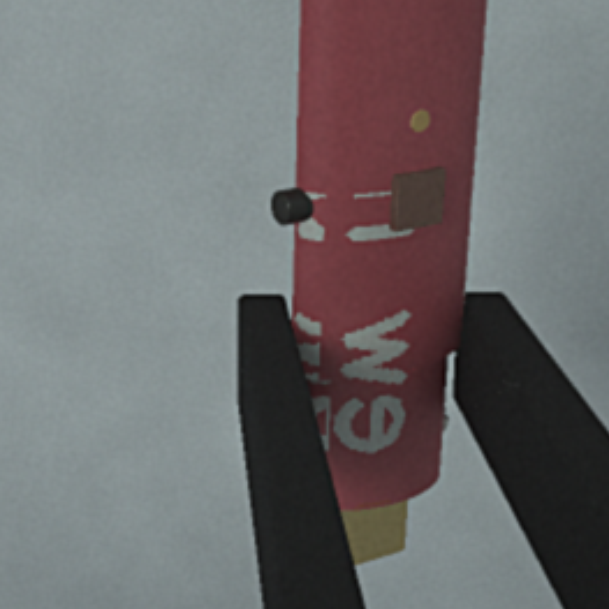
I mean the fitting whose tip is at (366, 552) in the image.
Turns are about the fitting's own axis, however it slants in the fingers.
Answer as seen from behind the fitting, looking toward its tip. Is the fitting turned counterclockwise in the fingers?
Yes
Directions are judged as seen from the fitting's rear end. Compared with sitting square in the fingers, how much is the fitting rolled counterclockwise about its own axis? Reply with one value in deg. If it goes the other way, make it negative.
27.2
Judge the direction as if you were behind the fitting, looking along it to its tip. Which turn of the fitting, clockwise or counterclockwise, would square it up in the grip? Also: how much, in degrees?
Clockwise, 27.2°
